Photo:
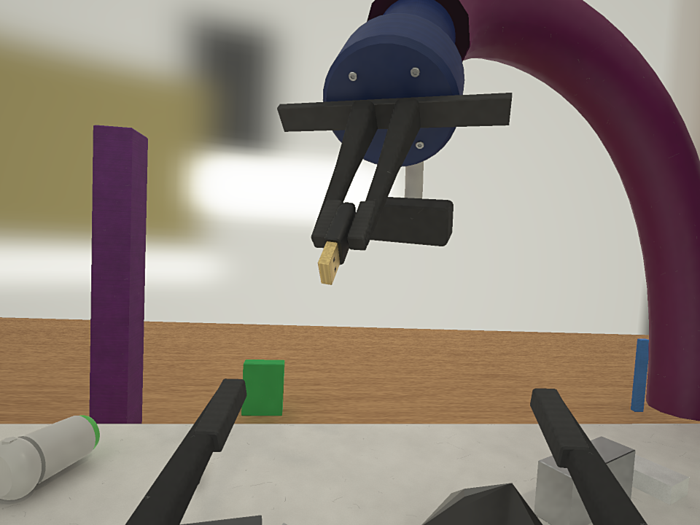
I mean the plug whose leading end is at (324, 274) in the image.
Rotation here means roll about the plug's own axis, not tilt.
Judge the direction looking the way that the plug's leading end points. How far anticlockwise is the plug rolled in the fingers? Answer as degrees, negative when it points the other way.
6.1
